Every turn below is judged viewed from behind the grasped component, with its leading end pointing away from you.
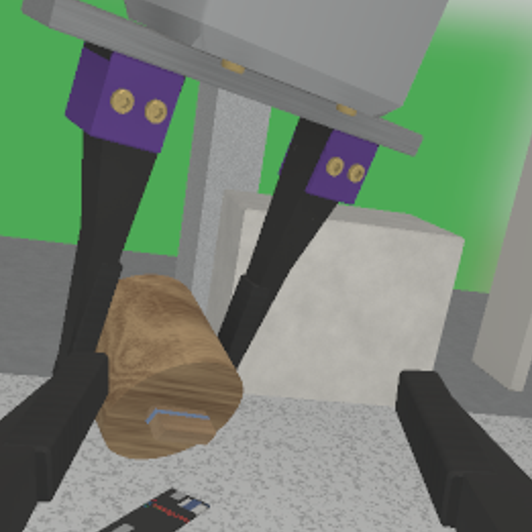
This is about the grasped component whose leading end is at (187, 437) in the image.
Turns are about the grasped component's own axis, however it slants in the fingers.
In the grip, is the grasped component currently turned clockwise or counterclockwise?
Counterclockwise
